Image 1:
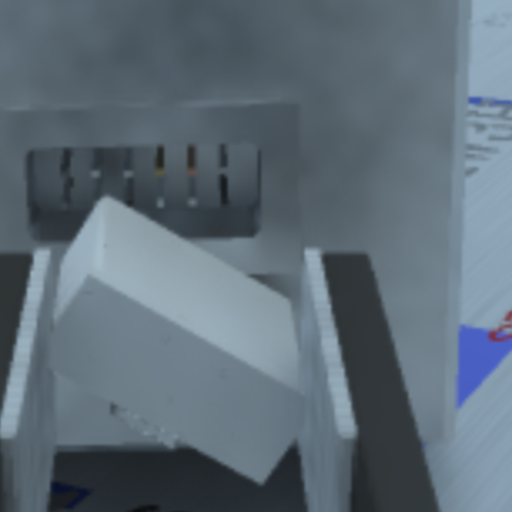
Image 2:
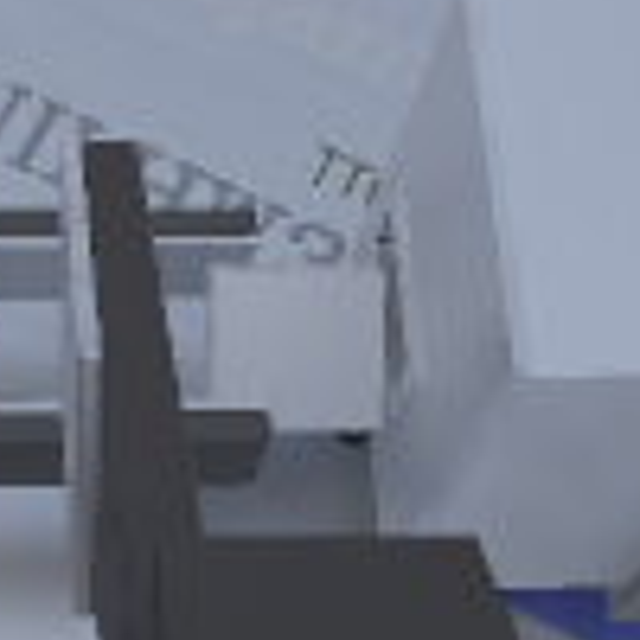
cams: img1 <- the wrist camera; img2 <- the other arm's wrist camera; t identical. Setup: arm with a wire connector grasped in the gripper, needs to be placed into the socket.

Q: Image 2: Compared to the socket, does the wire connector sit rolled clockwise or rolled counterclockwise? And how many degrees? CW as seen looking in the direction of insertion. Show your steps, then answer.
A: Across its leading end, its midline runs from [377, 424] to [379, 267]
Matched to the socket, that would run from [386, 420] to [370, 274]
So it's rolled about 33° clockwise
=> clockwise, 33°
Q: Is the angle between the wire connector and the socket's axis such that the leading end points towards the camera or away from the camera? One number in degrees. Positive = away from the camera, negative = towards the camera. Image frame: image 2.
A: 0
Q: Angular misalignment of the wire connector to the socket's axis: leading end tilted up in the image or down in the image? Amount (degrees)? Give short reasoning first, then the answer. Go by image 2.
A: Leading end at [378, 346]
20 mm back along its center line: [227, 348]
If it were straight, that would be at [227, 347]
The difference has a component of 0.8 px down in the image
At about 7.61 px/mm, that's 0.8 / 7.61 = 0.1 mm
Its back end leans asin(0.1 / 20) = 0° that way
=> 0°
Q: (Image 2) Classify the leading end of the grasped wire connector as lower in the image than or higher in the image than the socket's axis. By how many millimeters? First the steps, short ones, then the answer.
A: Leading end at [378, 346], socket at [390, 299]
Gap along the axis ≈ 0.2 mm
Pushed straight in, it lands at [380, 346]
Its miss has a component of 47.3 px down in the image
Scale that way ≈ 7.69 px/mm
Offset = 47.3 / 7.69 = 6.2 mm
=> lower, 6.2 mm
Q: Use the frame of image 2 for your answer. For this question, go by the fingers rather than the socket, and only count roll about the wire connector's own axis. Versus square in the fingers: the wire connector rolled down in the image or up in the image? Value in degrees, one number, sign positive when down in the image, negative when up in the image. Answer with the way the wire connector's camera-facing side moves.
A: 32
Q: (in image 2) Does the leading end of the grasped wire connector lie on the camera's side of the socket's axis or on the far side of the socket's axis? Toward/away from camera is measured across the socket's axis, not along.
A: far side
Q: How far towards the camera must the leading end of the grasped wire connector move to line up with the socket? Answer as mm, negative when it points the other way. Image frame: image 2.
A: 7.1
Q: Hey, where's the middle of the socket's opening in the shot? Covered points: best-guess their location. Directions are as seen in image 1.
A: [144, 193]
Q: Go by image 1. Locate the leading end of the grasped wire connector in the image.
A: [176, 283]
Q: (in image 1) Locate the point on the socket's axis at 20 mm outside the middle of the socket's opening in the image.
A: [139, 271]
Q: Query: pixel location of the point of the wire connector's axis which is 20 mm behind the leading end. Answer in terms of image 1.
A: [177, 371]
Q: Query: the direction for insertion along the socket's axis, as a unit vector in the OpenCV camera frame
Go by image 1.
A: [0.00, -0.40, 0.92]
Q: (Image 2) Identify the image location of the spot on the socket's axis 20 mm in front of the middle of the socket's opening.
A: [235, 300]
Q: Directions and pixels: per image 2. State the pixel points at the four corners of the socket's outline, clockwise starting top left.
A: [389, 207], [406, 363], [392, 391], [376, 238]
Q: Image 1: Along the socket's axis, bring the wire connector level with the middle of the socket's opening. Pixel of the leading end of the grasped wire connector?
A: [176, 282]
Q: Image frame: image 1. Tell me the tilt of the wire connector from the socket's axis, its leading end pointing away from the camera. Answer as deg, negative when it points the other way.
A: 0
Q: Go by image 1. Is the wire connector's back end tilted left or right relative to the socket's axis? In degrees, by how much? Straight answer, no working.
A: 0°
